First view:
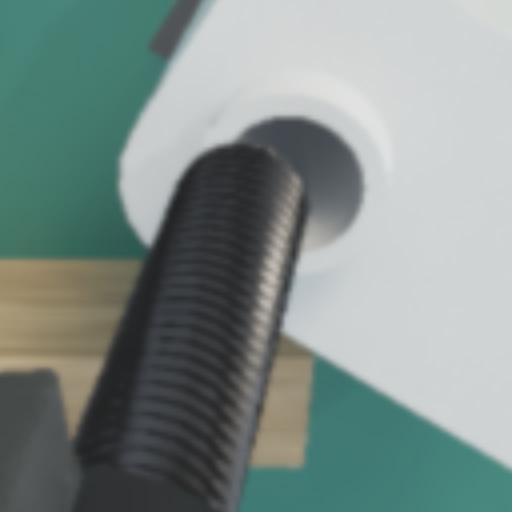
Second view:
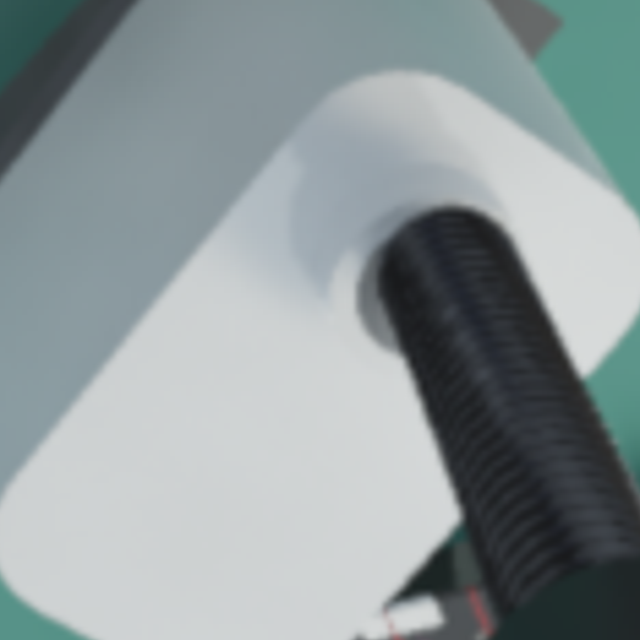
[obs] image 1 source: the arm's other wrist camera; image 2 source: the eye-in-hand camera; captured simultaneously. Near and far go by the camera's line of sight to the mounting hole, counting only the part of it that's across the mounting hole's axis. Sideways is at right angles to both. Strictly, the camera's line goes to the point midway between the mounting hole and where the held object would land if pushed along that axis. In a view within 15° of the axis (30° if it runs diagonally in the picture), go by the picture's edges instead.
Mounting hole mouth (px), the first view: [290, 185]
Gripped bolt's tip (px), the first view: [242, 201]
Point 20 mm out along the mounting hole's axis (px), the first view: [265, 280]
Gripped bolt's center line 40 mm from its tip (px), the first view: [163, 448]
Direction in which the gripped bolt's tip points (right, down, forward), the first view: [0.06, -0.39, 0.92]
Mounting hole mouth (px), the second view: [433, 291]
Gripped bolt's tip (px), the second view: [446, 268]
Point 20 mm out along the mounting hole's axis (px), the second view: [493, 413]
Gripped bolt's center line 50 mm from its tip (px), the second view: [596, 620]
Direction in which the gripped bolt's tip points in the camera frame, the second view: [-0.03, -0.50, 0.87]
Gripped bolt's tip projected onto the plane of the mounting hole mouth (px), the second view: [436, 248]
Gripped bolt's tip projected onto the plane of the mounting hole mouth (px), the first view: [247, 186]
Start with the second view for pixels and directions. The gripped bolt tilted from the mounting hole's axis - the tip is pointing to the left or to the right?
Right
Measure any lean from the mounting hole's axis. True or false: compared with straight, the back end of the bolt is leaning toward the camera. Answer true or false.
true
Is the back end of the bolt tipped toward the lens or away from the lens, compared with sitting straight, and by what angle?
Toward the lens, 2°
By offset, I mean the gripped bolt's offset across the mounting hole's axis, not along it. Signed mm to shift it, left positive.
1.8 mm
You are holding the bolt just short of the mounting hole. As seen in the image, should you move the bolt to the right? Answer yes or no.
No
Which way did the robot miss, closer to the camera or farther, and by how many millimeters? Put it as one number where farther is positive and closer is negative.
-3.5 mm
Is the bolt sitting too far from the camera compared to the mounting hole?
No
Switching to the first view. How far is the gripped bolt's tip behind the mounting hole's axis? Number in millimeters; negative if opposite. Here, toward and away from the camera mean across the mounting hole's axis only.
1.3
